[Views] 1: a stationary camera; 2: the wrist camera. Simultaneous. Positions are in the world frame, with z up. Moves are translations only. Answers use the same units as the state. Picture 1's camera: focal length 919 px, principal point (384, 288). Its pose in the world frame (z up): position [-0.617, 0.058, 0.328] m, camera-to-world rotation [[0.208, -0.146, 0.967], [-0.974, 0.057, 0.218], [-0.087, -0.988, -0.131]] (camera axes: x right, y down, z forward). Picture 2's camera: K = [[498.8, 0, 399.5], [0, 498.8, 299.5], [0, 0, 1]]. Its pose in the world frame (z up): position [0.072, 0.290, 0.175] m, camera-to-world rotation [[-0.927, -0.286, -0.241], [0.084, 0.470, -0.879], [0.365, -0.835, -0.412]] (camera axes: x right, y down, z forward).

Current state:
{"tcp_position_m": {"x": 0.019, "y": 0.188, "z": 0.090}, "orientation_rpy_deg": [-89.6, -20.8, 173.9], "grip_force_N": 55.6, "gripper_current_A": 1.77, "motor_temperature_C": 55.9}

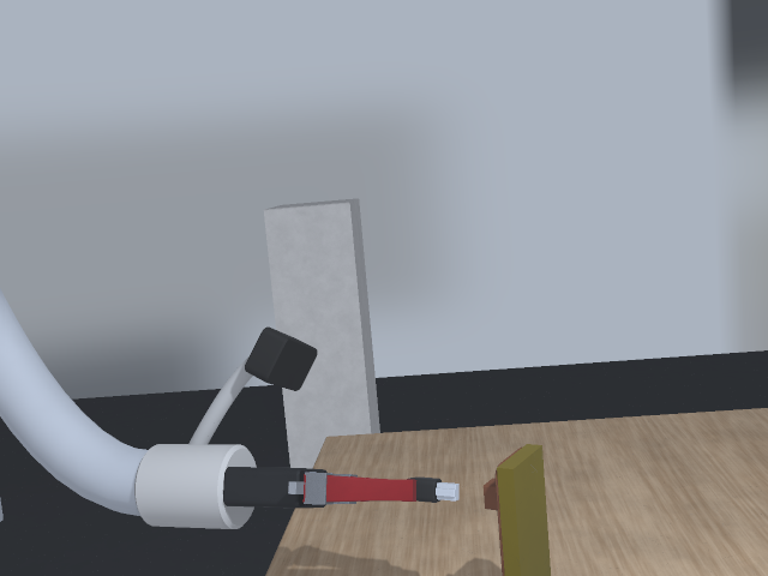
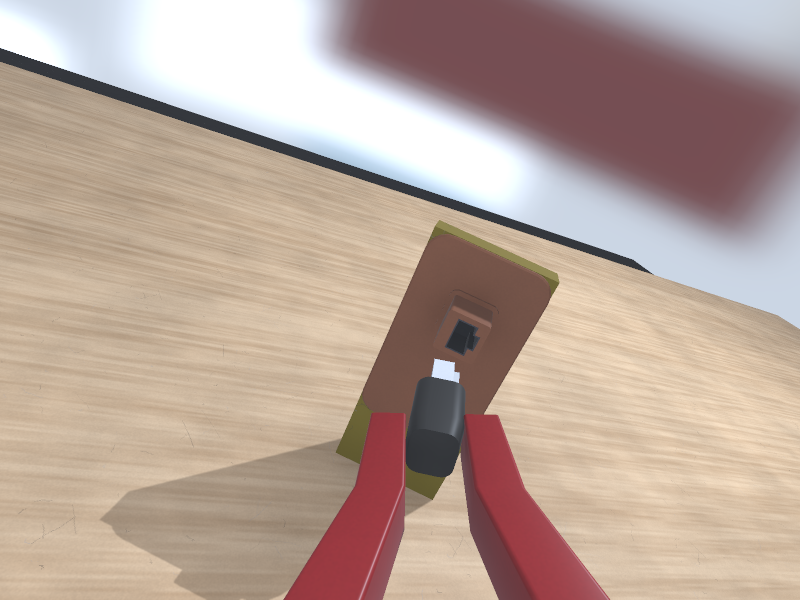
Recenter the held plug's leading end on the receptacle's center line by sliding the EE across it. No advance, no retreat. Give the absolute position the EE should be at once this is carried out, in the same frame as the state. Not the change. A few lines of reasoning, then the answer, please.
Now at {"x": 0.019, "y": 0.188, "z": 0.090}
Move by {"x": -0.002, "y": 0.001, "z": 0.003}
x: 0.019 - 0.002 = 0.017
y: 0.188 + 0.001 = 0.189
z: 0.090 + 0.003 = 0.093
Answer: {"x": 0.017, "y": 0.189, "z": 0.093}

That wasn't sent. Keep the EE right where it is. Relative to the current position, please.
{"x": 0.000, "y": 0.000, "z": 0.000}
